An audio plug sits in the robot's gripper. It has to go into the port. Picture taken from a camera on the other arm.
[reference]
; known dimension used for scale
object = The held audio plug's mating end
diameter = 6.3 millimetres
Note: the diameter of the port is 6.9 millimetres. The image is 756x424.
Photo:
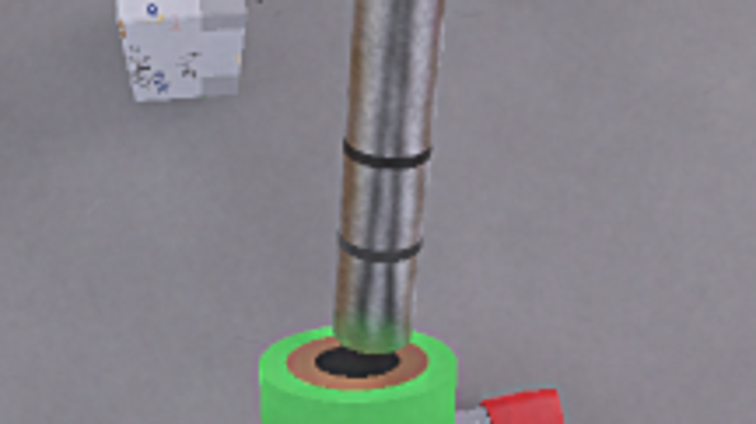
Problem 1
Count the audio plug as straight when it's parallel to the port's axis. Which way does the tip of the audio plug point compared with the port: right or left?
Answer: Left
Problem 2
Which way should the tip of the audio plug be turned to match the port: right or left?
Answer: Right
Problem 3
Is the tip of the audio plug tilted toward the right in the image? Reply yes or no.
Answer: no
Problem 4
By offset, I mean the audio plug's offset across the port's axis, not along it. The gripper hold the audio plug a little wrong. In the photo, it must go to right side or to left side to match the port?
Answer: Left side
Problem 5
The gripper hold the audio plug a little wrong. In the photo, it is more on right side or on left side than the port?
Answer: Right side
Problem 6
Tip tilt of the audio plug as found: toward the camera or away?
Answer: As found, the tip is tilted 11.1° away from the camera.
